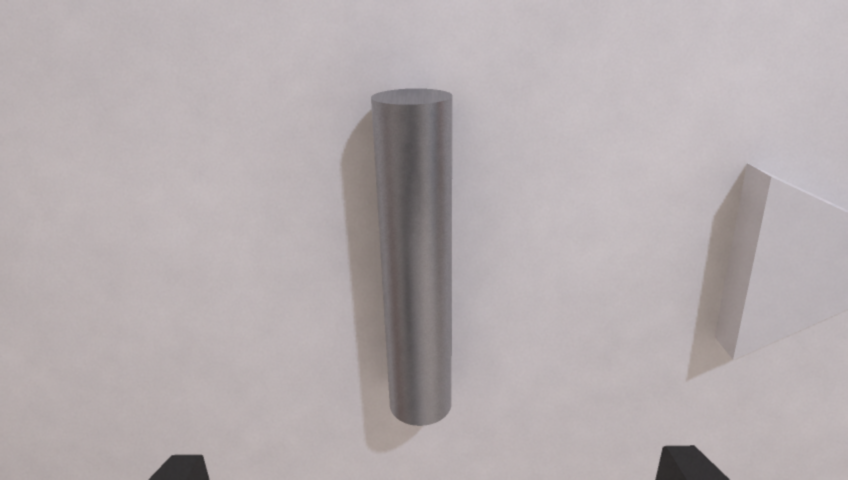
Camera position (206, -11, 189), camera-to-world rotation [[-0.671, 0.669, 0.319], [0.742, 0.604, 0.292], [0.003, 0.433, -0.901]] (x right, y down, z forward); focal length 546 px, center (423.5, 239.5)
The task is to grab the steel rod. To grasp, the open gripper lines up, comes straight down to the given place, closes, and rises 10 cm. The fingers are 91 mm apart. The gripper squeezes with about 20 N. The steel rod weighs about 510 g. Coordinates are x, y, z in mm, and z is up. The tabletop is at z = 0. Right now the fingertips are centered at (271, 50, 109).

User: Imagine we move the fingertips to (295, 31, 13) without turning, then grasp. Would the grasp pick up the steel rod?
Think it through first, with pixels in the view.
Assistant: Open fingertips: (217, 267) and (466, 262)
Their height above the table: 13 mm
Way in: clear.
The fingers overlap it by 13 mm from their tips.
Width at the pads: 25 mm
Once gripped, the pads press on it head-on.
Weight: about 510 g
Center of mass: (416, 270), 3 mm horizontally from the middle of where it's gripped
The pads can hold that.
Answer: Yes
